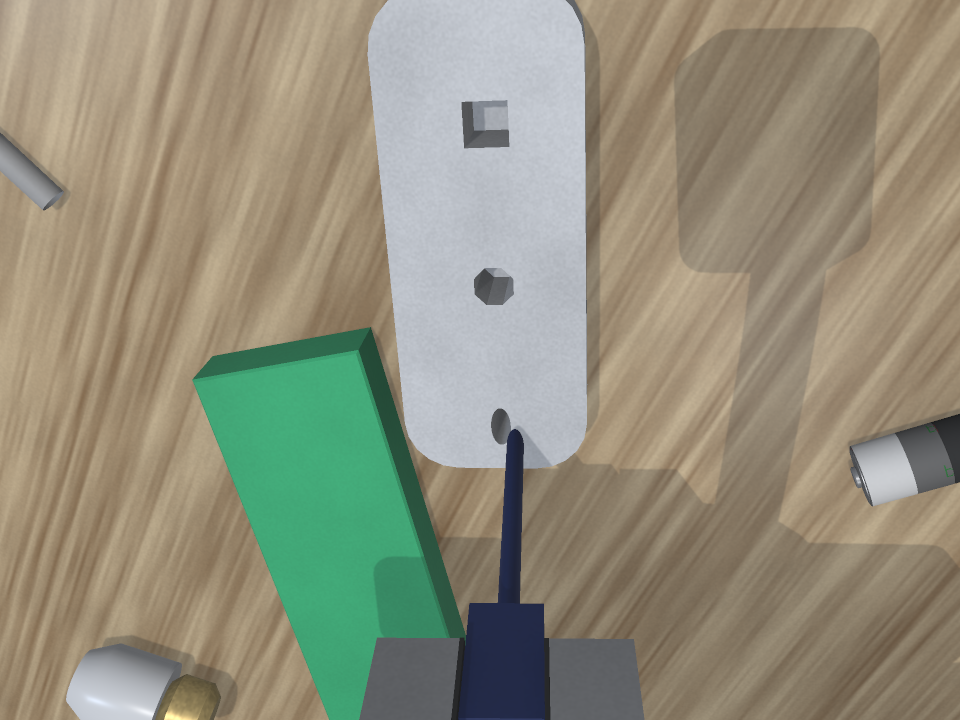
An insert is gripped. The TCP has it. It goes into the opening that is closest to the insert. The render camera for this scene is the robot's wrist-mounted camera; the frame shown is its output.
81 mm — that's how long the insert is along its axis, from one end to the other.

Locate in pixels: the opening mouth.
(500, 426)
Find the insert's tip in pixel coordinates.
(515, 445)
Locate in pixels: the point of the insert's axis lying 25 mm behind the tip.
(512, 513)
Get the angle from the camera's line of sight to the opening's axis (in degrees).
30
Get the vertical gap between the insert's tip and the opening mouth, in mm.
2.7
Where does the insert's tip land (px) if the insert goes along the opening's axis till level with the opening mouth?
(516, 439)
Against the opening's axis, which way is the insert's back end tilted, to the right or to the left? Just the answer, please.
Right
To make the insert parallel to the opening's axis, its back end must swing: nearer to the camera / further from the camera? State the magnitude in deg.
1° nearer
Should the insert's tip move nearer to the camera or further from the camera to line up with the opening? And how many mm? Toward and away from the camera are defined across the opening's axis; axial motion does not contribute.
2.4 mm nearer
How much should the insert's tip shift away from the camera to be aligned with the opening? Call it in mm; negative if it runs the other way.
-2.4
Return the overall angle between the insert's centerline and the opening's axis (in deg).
3
